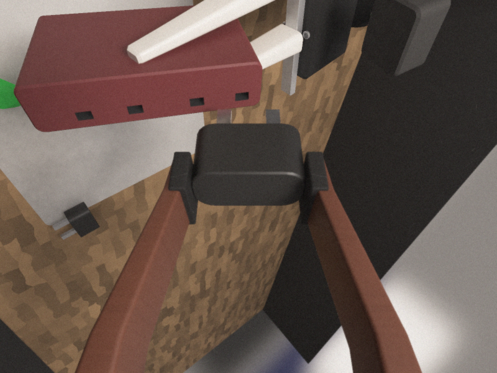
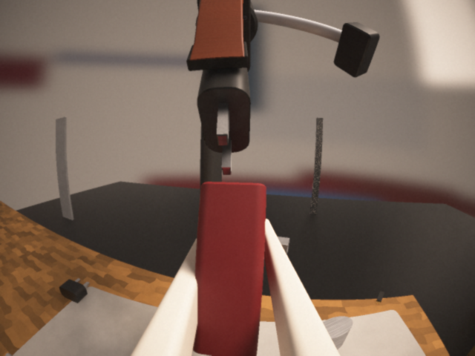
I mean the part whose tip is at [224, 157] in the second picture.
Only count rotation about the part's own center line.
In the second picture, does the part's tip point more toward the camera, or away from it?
Toward

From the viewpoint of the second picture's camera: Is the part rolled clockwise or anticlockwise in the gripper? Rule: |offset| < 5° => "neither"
neither
